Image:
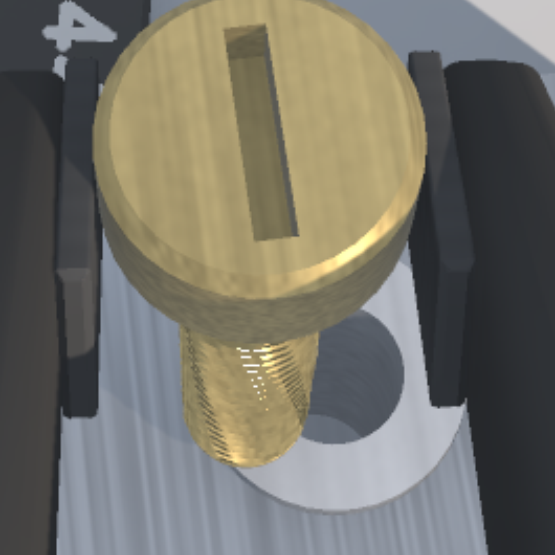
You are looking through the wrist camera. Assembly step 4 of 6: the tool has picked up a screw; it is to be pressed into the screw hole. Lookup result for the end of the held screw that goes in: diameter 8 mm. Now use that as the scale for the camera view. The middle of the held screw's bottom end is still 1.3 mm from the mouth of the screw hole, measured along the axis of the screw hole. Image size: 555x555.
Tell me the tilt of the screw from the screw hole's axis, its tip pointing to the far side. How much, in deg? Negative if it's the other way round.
0

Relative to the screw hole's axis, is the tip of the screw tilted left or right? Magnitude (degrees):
0°

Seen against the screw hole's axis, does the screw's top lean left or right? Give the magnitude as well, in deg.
0°

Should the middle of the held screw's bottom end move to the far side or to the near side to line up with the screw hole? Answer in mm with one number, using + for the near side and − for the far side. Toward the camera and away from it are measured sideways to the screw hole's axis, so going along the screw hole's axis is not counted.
-3.3
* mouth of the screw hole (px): (332, 372)
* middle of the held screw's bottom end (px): (245, 406)
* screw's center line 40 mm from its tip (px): (258, 164)
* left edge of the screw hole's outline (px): (261, 362)
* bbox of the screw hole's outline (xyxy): [260, 302, 404, 444]
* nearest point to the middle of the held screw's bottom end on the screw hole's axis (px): (333, 365)
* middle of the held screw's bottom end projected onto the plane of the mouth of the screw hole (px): (245, 412)
